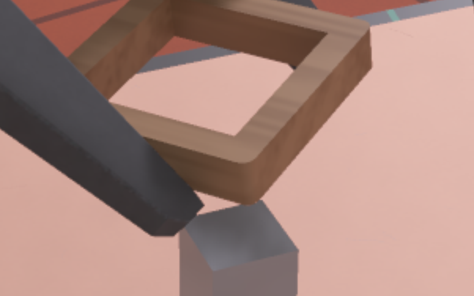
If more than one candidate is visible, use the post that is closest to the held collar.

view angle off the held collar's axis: 55.1°

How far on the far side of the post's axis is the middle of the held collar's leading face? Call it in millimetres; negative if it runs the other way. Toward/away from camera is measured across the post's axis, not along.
+13

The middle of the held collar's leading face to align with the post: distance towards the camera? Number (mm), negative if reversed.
+13

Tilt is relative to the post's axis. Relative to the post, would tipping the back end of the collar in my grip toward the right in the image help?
Yes
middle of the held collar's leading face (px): (204, 103)
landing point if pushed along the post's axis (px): (204, 166)

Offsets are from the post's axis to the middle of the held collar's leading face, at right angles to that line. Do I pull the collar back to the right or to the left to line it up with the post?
right

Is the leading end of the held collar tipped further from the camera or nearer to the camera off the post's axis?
further

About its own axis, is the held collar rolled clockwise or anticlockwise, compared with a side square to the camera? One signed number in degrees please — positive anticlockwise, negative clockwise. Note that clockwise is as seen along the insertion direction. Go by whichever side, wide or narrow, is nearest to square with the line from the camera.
-34.7
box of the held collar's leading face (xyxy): [26, 13, 376, 210]
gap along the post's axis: 9 mm
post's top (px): (238, 234)
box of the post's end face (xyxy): [179, 199, 298, 271]
